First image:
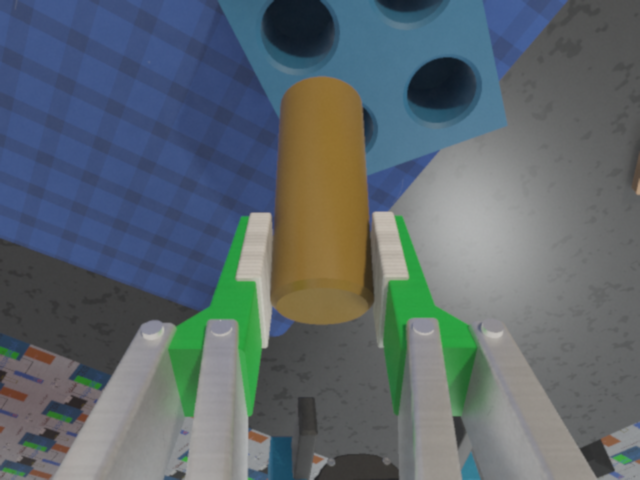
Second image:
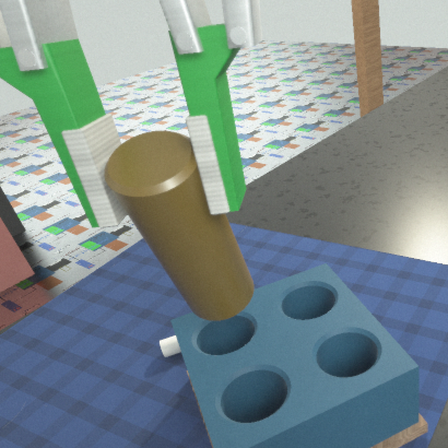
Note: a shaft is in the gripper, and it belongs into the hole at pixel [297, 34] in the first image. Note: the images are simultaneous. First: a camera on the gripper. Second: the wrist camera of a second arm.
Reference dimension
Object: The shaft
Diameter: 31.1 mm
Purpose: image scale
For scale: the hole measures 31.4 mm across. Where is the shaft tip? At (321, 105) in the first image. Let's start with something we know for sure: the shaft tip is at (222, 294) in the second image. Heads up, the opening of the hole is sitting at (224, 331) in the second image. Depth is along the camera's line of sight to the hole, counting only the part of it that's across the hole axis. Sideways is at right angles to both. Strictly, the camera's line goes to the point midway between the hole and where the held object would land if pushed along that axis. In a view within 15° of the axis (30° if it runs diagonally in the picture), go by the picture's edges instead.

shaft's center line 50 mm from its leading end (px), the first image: (321, 214)
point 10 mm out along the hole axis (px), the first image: (296, 42)
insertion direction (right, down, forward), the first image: [0.00, -0.64, 0.77]
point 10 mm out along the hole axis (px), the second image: (220, 317)
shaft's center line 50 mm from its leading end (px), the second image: (185, 224)
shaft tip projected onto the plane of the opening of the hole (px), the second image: (240, 348)
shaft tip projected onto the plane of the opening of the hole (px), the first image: (321, 69)
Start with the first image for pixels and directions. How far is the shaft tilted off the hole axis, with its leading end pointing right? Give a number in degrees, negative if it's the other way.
-1
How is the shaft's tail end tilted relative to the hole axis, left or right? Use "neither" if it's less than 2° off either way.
neither
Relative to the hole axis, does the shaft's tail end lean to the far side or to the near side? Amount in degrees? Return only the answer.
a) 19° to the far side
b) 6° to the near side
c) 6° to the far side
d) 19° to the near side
a
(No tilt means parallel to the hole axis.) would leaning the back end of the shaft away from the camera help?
no
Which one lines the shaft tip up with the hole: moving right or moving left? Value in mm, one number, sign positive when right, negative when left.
-10.7
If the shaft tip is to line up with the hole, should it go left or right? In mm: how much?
left, 10.7 mm
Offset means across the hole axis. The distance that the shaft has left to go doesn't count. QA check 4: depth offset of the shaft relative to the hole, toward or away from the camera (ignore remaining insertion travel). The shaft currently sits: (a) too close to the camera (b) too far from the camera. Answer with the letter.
b
